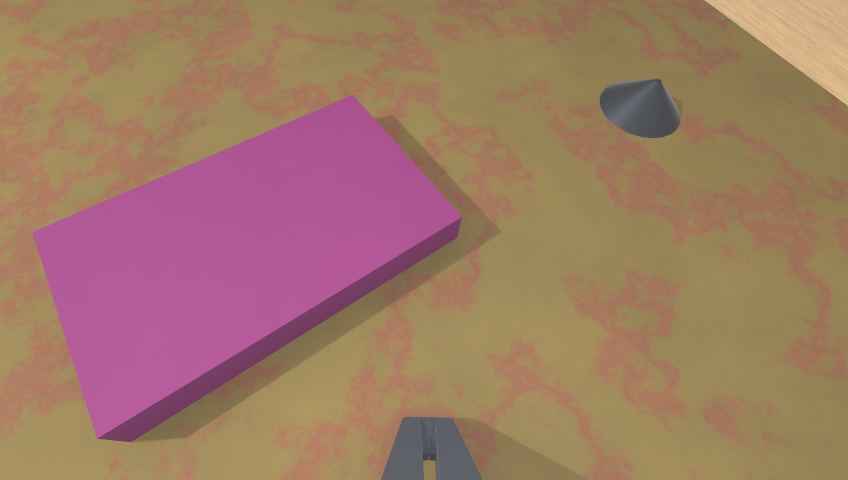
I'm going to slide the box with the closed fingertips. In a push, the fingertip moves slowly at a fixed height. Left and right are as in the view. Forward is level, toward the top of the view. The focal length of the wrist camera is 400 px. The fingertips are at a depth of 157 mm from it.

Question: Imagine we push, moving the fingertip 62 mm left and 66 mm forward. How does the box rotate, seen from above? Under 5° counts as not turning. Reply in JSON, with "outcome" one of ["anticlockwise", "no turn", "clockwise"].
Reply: {"outcome": "no turn"}

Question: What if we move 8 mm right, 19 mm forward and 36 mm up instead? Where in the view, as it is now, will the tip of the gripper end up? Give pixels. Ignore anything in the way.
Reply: (457, 347)

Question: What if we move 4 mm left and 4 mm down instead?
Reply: (418, 421)

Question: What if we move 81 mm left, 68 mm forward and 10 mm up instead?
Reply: (246, 250)
